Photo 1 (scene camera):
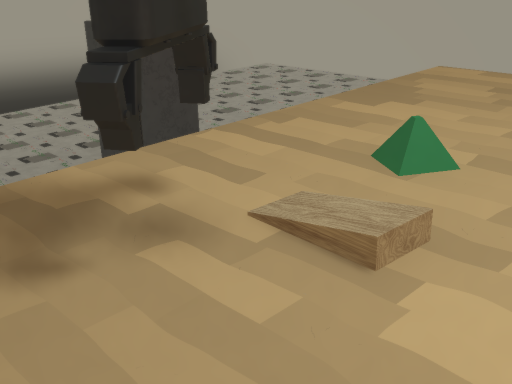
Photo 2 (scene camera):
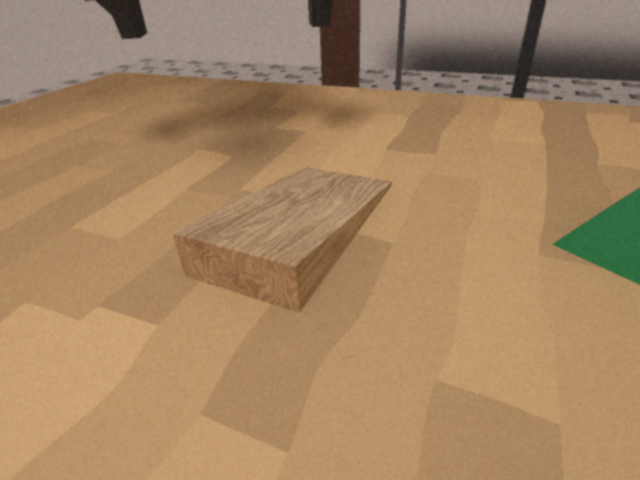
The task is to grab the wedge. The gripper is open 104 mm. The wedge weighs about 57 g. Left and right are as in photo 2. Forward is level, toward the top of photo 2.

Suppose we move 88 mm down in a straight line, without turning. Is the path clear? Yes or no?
No
